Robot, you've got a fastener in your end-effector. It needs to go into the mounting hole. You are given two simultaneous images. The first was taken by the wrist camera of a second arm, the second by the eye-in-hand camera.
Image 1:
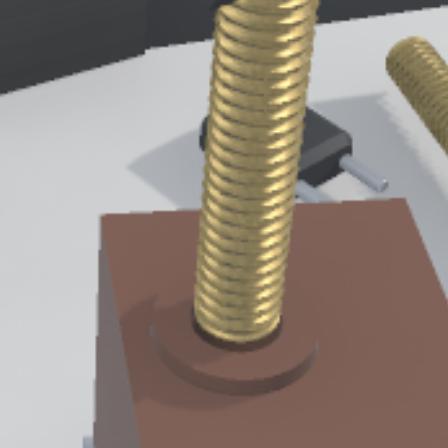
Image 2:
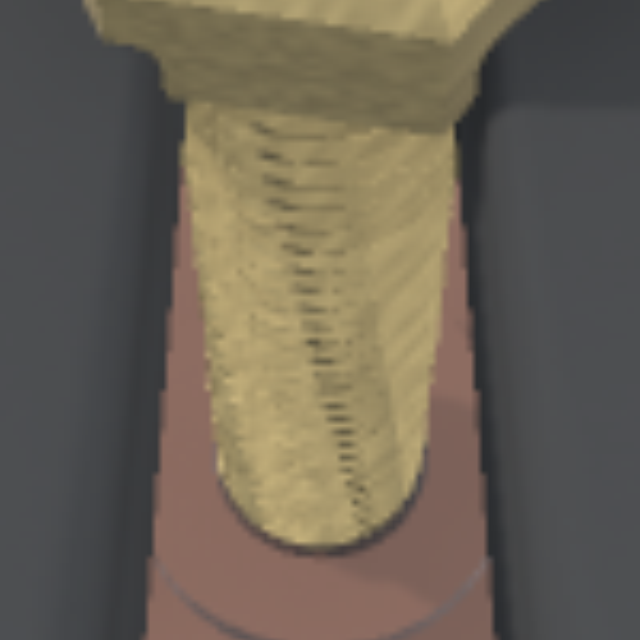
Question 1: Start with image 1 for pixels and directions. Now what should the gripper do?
It's lined up and straight, so push it straight in.
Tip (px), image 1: (236, 313)
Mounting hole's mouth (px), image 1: (236, 319)
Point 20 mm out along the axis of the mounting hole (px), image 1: (245, 233)
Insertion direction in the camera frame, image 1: [-0.02, 0.80, 0.60]
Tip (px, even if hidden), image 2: (319, 450)
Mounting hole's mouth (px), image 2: (321, 452)
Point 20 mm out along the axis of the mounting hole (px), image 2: (321, 368)
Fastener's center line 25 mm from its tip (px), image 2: (319, 342)
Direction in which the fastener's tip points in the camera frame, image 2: [0.00, 0.46, 0.89]
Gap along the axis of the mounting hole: 1.1 mm
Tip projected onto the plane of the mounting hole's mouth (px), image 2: (319, 454)
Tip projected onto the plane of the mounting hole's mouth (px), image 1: (236, 318)
